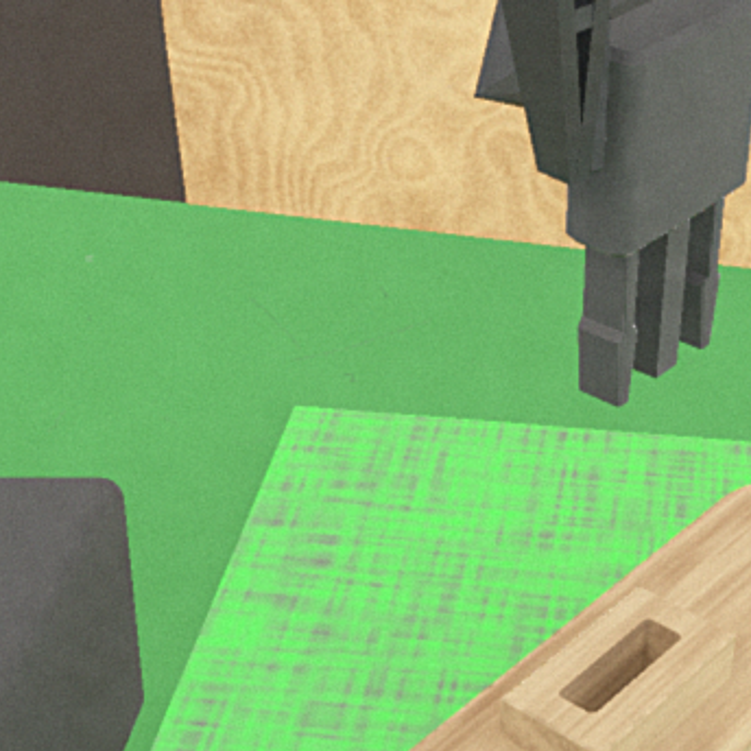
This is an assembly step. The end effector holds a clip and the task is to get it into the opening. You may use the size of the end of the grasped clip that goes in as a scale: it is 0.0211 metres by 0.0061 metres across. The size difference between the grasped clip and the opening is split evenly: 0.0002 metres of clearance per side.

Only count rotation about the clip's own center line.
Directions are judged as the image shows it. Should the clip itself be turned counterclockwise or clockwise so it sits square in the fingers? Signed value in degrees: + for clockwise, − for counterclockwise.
6

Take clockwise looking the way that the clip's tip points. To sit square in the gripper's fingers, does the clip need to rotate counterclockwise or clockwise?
Clockwise

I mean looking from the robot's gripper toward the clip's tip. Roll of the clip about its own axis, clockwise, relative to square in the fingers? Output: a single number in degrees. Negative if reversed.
-6

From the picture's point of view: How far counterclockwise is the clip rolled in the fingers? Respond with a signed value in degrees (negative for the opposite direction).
6
